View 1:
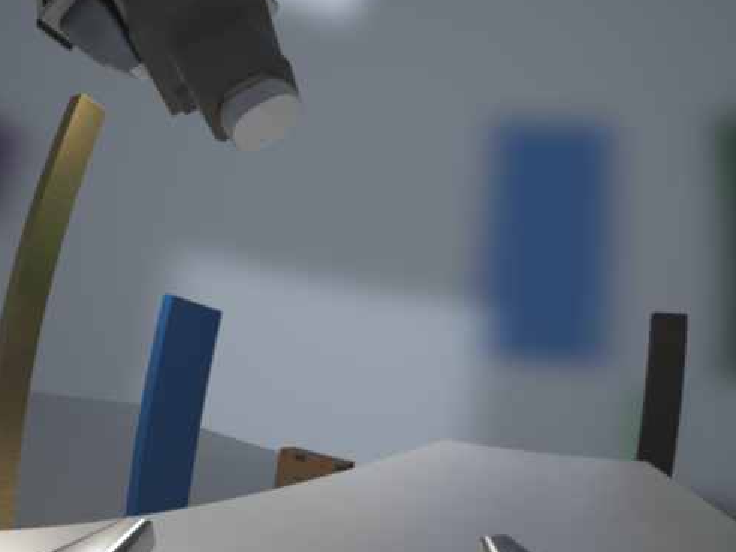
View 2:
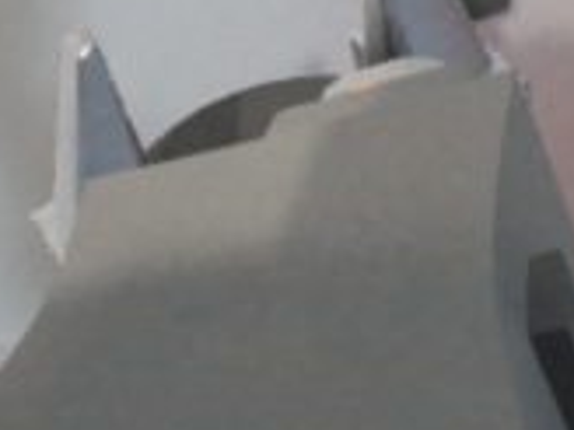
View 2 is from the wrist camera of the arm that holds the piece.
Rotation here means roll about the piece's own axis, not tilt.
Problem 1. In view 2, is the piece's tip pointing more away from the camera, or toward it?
away
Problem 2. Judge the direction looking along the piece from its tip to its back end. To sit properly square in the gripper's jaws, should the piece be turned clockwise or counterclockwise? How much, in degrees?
counterclockwise, 19°
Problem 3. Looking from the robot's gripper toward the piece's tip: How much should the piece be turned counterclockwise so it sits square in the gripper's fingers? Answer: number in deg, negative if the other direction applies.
-19
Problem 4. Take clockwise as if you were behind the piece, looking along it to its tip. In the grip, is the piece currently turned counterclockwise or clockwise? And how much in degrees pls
counterclockwise, 19°
